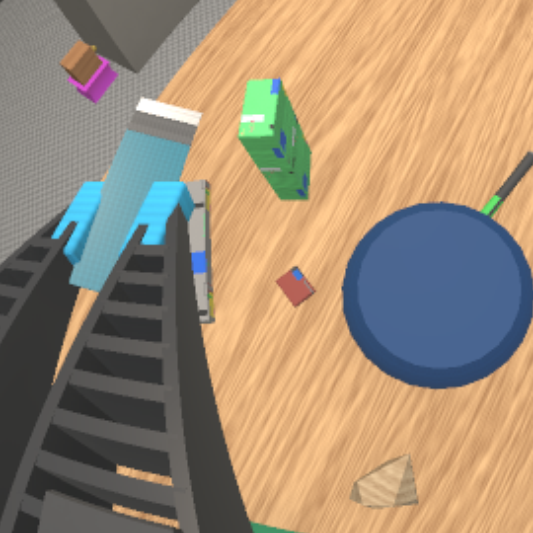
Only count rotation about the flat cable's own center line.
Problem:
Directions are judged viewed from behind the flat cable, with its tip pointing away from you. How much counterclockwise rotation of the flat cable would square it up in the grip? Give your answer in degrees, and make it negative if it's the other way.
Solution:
23
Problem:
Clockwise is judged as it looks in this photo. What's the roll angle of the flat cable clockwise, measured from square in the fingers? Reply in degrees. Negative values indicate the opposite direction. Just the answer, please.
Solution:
23
